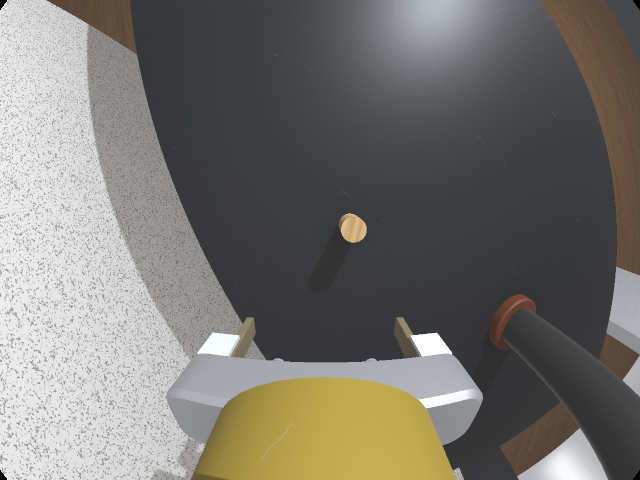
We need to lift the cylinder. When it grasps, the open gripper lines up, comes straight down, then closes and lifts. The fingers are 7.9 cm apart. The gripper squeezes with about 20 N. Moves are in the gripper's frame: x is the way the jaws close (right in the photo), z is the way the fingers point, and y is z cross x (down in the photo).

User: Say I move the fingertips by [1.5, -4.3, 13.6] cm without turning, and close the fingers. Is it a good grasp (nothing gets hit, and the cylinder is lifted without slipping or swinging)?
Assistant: Yes

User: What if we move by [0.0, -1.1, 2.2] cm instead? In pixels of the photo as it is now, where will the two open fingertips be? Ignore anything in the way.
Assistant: [262, 293] and [387, 293]

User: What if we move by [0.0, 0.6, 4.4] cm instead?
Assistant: [271, 303] and [378, 303]

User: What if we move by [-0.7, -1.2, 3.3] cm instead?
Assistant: [256, 285] and [373, 285]

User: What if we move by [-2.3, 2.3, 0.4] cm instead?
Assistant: [226, 348] and [351, 354]
